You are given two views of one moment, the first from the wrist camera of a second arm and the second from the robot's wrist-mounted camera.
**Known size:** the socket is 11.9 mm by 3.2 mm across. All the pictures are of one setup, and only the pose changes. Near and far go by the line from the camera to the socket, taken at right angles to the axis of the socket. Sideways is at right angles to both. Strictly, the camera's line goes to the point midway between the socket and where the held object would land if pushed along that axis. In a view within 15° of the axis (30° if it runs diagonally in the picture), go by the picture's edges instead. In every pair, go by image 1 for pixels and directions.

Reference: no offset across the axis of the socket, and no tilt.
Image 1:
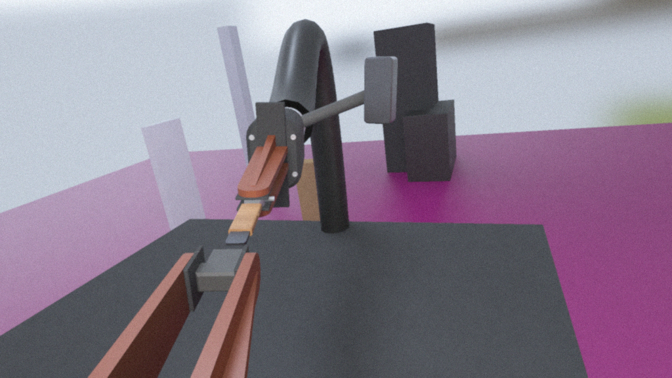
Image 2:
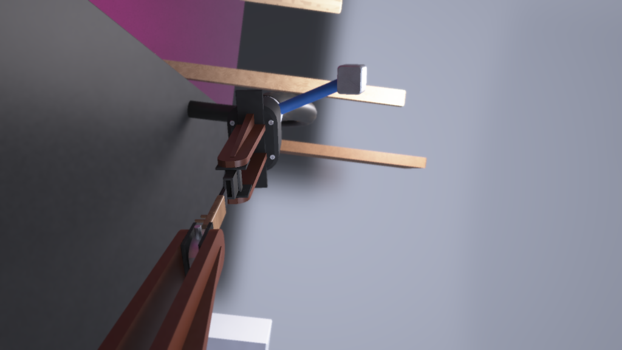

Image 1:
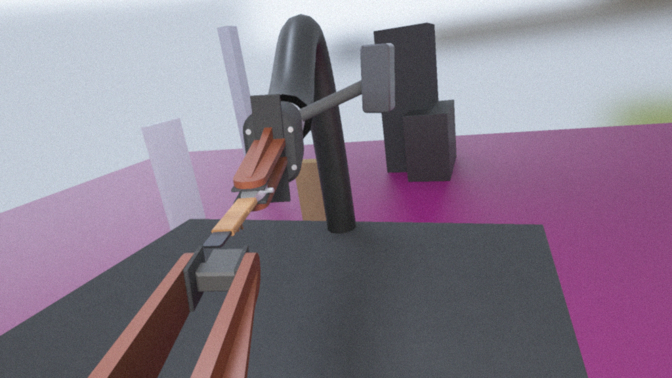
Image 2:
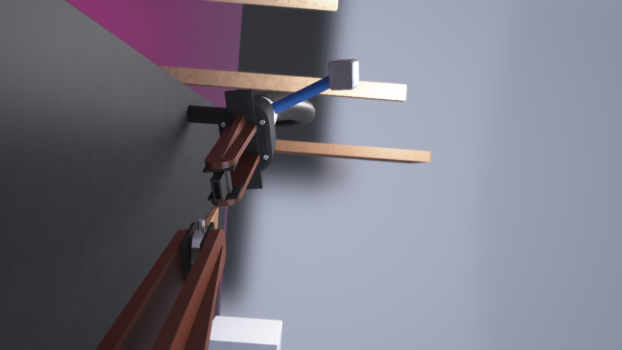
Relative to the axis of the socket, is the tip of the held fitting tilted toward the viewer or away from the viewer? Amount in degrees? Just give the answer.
Away, 11°
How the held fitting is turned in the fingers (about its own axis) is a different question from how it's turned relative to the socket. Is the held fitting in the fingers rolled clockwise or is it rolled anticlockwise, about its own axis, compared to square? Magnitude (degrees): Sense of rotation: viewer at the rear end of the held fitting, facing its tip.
Clockwise, 6°
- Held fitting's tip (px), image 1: [211, 247]
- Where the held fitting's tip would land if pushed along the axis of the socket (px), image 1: [207, 254]

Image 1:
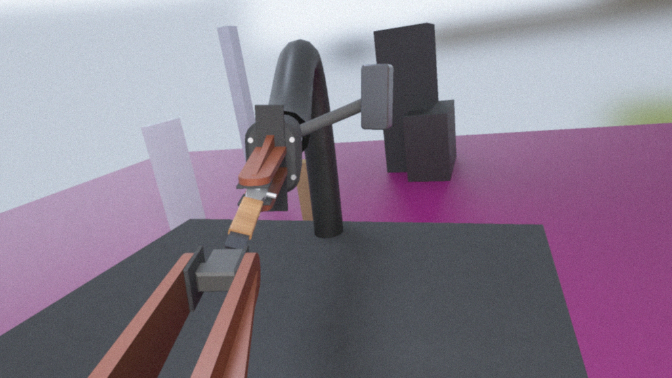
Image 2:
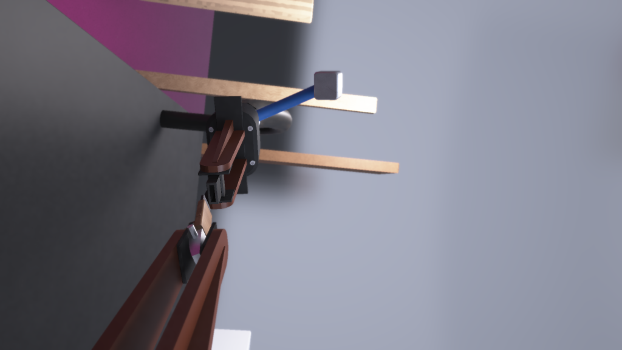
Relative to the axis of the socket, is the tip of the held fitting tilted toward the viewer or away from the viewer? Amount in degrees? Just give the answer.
Away, 8°
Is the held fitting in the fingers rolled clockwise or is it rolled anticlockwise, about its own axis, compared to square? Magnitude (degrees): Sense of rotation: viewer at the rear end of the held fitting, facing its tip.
Anticlockwise, 17°
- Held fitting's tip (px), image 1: [234, 249]
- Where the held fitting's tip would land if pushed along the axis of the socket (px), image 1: [229, 259]

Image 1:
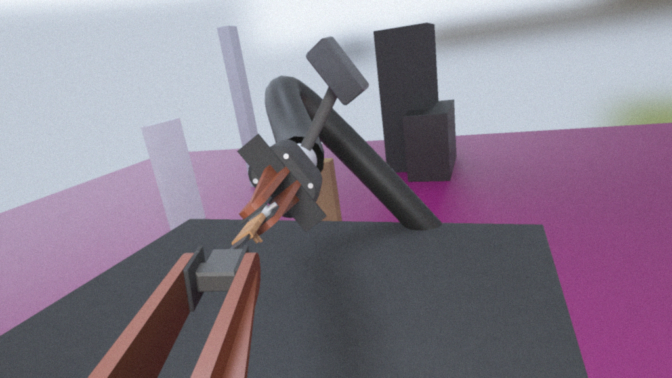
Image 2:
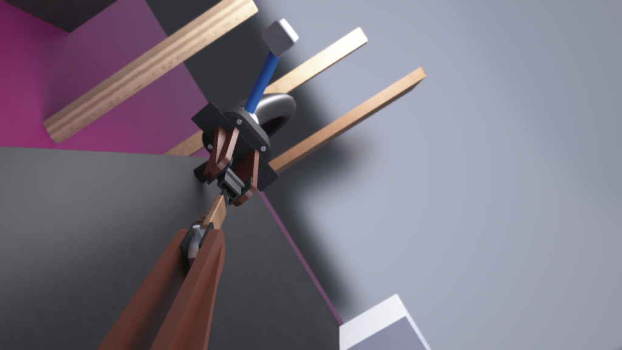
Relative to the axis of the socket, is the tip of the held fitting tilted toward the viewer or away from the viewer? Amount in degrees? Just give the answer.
Toward, 6°
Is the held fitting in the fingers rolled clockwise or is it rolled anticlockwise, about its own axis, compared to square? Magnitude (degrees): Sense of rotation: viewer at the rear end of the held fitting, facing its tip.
Anticlockwise, 3°
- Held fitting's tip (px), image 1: [235, 248]
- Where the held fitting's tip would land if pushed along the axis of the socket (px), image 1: [232, 257]

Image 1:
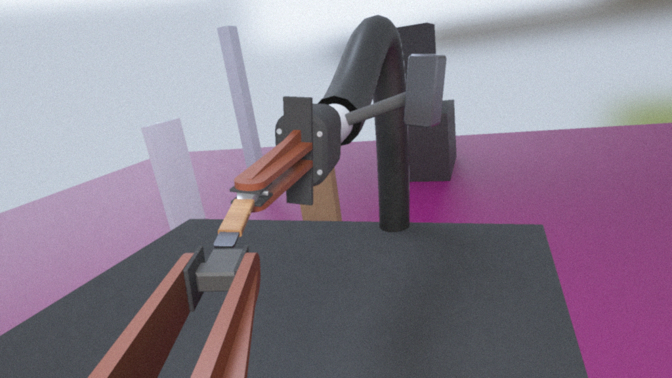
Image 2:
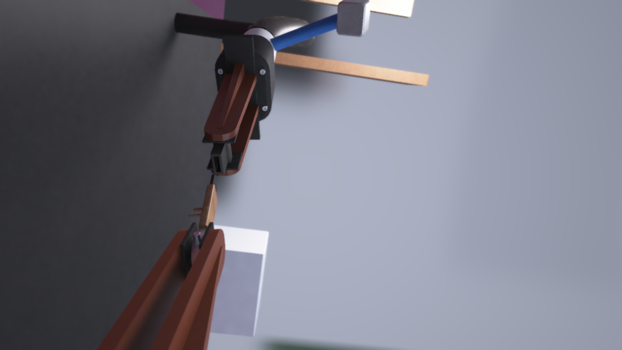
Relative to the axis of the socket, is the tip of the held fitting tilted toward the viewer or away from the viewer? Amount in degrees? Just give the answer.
Away, 6°
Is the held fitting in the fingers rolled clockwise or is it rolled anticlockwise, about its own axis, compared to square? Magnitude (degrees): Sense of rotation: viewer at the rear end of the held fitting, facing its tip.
0°
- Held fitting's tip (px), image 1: [223, 247]
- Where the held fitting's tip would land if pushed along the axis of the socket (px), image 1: [218, 256]

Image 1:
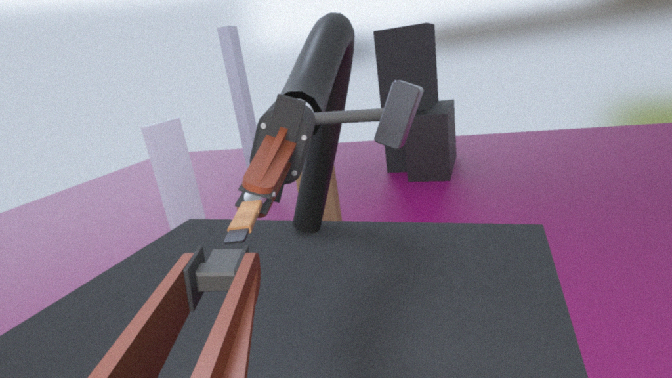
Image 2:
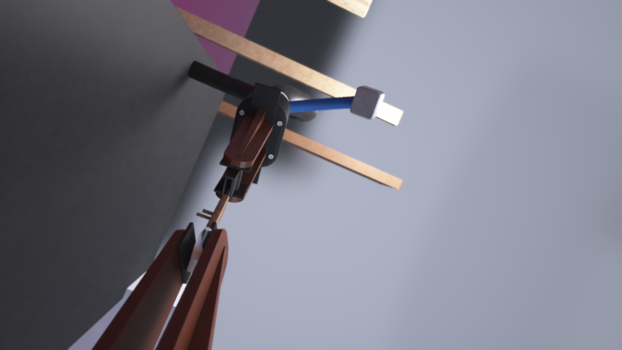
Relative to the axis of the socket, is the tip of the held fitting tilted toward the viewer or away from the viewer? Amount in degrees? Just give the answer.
Away, 1°
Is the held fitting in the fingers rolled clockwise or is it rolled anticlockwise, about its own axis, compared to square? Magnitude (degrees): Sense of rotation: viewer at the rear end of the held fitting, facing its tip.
Clockwise, 23°
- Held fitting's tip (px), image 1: [233, 242]
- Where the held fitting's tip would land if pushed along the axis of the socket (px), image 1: [229, 251]
